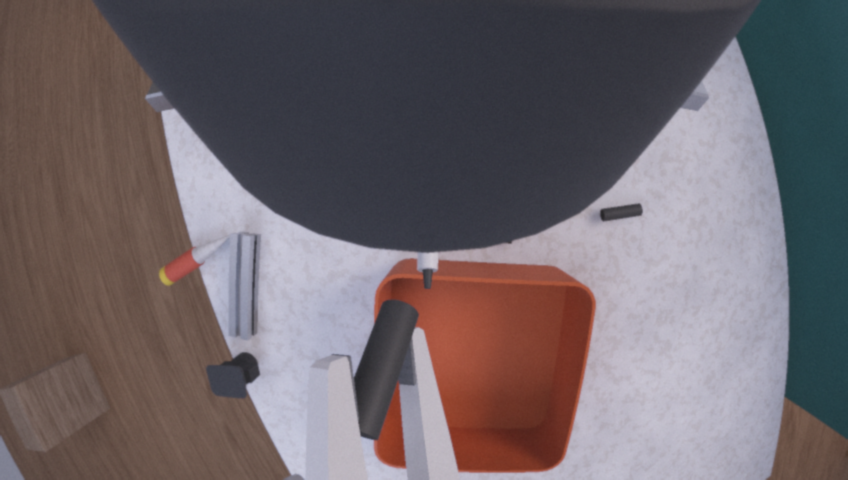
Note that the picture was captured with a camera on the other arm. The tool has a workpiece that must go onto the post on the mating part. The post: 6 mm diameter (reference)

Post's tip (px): (427, 288)
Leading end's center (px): (400, 309)
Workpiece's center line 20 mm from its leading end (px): (377, 374)
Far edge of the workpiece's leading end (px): (399, 317)
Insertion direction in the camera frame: [0.00, -0.94, 0.34]
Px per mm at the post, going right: 3.7
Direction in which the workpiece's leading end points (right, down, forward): [0.27, -0.75, 0.60]
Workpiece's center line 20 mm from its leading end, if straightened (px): (399, 381)
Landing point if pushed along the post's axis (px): (400, 291)
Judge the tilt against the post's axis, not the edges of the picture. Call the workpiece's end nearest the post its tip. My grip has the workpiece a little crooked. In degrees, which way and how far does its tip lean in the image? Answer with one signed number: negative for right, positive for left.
-16°
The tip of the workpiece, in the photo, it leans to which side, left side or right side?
right
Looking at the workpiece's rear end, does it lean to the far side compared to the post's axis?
No
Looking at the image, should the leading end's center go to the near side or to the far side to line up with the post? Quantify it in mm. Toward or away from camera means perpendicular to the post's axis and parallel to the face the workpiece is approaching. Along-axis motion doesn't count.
Near side, 4.2 mm
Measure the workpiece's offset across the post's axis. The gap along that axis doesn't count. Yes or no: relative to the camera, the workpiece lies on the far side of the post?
Yes
